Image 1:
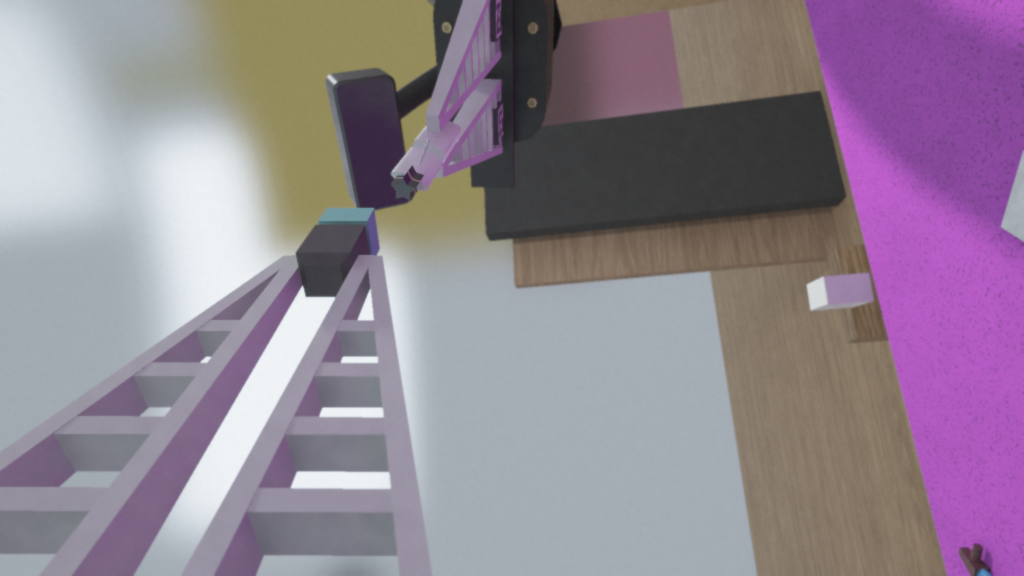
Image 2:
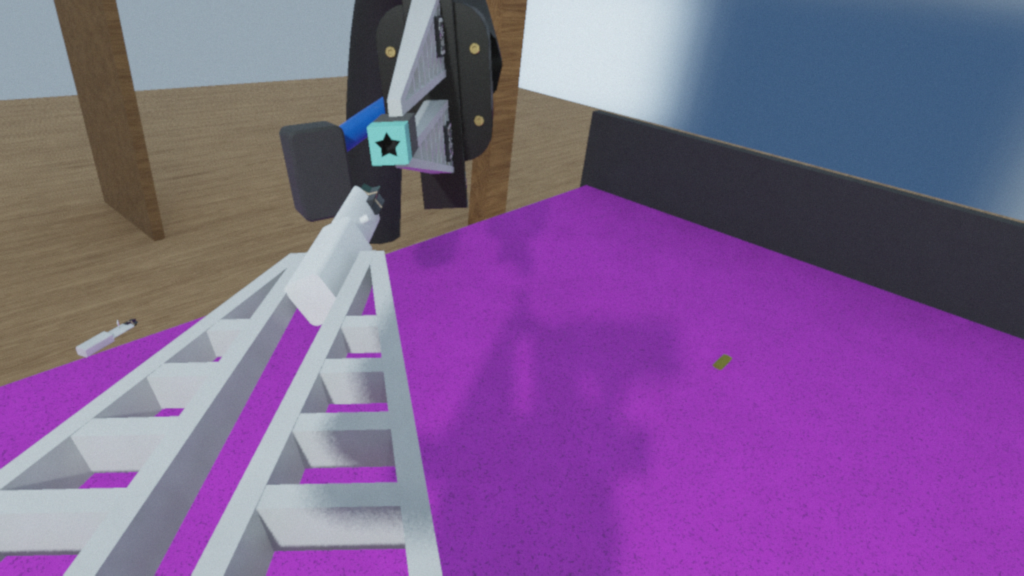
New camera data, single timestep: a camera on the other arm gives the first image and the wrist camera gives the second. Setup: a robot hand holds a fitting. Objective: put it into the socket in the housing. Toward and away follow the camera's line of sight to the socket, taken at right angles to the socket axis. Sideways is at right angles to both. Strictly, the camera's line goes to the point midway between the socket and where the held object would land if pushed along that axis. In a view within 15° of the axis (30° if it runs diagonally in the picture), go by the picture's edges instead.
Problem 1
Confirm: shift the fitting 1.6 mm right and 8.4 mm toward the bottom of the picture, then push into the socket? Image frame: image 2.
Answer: No. That move goes the wrong way. Tilt the fitting's tail end 6 degrees toward the top of the picture, pivoting on its tip. Roll it 25 degrees clockwise, as seen from its tail end. Move the fitting 1.6 mm right and 8.4 mm toward the top of the picture. Then guide it straight in.

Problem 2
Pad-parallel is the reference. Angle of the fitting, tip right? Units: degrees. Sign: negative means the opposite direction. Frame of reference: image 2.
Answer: 0
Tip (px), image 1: (403, 190)
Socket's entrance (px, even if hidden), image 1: (354, 228)
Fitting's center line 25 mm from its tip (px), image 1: (425, 157)
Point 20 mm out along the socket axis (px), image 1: (372, 196)
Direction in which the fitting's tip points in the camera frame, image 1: [-0.12, 0.54, -0.84]
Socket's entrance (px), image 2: (388, 145)
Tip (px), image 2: (371, 194)
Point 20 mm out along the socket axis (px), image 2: (374, 162)
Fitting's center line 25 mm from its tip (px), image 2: (348, 238)
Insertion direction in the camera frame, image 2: [-0.02, -0.44, 0.90]
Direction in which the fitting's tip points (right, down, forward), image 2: [0.00, -0.53, 0.85]
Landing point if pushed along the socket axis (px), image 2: (385, 175)
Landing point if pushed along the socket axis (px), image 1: (388, 221)

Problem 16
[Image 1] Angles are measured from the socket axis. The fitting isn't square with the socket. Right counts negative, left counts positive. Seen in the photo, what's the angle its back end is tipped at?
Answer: -4°

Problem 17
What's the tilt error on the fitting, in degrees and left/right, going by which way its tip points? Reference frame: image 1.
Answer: 4° left

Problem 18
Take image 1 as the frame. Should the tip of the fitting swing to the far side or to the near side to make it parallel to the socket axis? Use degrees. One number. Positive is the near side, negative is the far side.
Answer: 4

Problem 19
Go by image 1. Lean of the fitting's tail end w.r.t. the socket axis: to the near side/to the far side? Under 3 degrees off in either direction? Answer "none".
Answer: Near side
